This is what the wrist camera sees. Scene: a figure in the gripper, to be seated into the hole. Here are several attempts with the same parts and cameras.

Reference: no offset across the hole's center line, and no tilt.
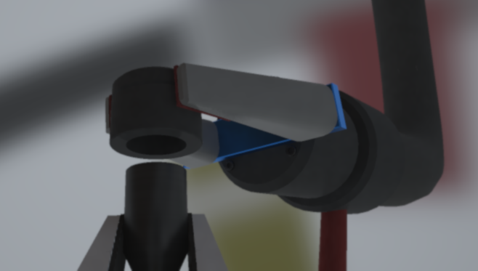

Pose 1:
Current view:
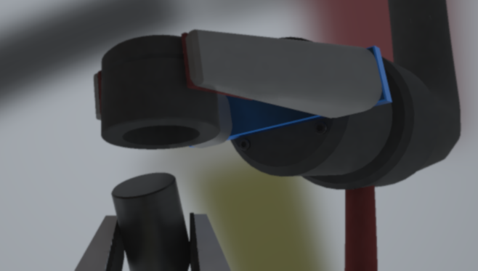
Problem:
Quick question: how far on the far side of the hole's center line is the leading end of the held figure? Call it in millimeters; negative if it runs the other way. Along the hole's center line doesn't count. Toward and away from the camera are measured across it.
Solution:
24
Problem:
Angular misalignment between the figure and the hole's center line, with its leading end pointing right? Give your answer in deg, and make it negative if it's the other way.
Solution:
-10
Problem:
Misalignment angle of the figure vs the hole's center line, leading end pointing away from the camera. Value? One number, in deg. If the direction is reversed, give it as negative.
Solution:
-27
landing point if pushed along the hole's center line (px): (142, 155)

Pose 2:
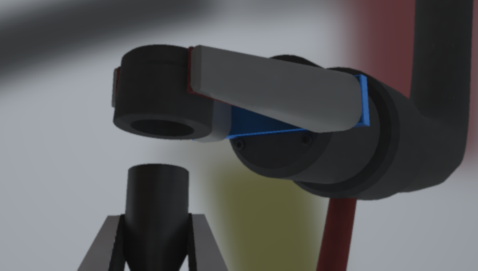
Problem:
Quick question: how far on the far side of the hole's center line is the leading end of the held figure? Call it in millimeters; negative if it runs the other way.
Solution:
10
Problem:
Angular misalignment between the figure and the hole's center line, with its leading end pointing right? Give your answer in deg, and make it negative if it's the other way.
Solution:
-3
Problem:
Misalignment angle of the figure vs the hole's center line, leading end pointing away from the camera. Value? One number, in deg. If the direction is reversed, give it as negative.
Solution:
4
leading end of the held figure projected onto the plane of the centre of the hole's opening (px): (162, 134)

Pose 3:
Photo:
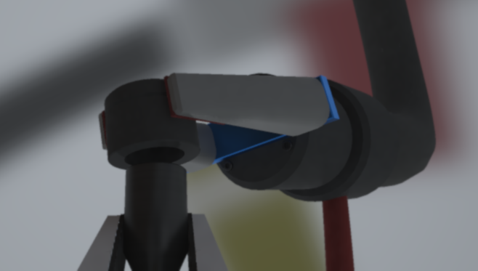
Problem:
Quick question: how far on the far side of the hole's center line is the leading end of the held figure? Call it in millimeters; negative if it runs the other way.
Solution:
-2
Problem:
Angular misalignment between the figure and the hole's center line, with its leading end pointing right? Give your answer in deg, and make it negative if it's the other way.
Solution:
6
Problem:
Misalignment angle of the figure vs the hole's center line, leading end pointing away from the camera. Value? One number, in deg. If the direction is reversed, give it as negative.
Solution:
0
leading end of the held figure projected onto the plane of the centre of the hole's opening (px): (154, 155)

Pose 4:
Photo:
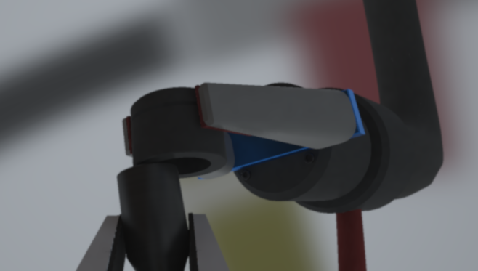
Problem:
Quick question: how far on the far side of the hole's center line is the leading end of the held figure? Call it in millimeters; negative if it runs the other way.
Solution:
-1
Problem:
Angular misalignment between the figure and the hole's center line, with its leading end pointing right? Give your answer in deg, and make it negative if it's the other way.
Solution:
-5
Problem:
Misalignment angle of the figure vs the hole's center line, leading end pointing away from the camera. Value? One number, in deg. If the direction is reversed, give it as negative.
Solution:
-1
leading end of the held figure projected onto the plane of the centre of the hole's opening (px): (146, 168)

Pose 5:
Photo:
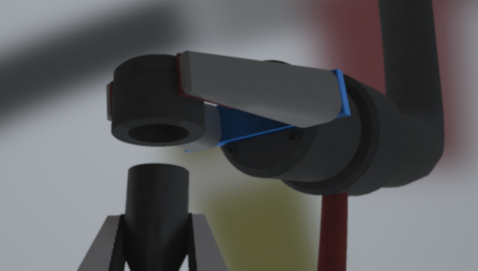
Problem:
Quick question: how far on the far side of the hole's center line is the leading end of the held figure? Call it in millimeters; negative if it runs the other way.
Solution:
2
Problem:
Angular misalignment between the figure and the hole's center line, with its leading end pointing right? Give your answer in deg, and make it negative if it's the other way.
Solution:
3
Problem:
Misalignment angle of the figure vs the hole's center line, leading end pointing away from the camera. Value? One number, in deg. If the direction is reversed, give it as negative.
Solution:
0
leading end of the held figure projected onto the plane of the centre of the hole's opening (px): (158, 135)

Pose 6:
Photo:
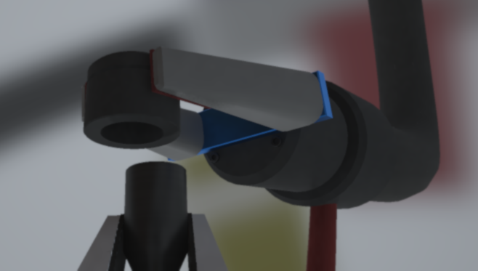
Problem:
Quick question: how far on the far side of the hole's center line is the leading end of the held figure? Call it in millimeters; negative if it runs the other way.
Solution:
8
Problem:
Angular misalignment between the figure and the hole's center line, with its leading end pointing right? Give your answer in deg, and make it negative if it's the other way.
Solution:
0
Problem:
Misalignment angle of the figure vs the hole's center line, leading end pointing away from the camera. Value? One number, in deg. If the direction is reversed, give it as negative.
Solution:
1
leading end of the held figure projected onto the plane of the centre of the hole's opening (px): (156, 141)

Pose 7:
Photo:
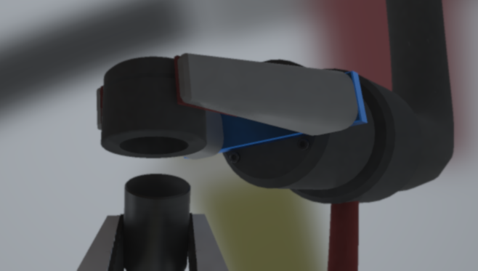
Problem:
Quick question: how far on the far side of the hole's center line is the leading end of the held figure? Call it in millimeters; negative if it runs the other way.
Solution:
7
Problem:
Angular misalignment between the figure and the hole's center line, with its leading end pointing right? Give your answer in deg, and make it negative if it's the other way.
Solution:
2
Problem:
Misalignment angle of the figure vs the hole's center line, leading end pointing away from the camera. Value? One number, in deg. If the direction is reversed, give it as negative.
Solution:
-32
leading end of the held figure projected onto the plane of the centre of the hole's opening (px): (157, 151)
